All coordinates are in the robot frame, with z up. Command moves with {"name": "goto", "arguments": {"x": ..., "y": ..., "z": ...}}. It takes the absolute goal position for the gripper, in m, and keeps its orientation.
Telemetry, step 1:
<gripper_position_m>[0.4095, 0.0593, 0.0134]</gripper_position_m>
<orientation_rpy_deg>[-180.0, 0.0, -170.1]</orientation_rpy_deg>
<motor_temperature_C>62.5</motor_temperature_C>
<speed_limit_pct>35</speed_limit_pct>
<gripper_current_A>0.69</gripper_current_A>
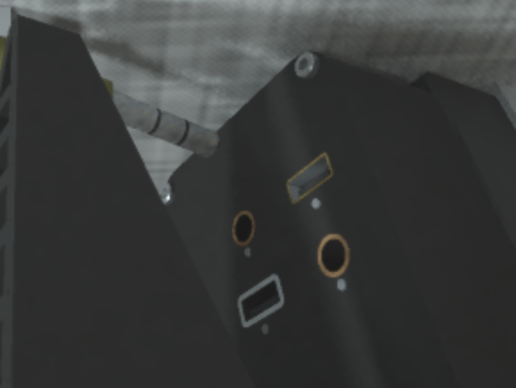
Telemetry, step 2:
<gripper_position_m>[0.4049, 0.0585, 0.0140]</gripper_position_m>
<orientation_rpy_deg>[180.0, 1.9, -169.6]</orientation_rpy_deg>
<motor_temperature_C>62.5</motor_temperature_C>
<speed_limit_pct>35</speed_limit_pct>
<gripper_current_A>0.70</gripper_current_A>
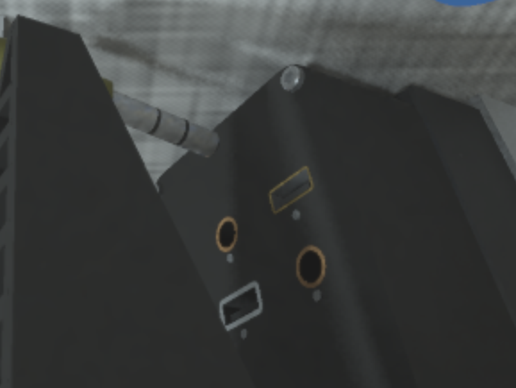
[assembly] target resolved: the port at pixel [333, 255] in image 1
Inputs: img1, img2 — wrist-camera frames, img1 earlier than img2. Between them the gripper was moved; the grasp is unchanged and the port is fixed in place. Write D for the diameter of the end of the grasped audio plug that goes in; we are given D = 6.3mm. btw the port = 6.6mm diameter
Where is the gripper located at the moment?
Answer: [0.4049, 0.0585, 0.0140]
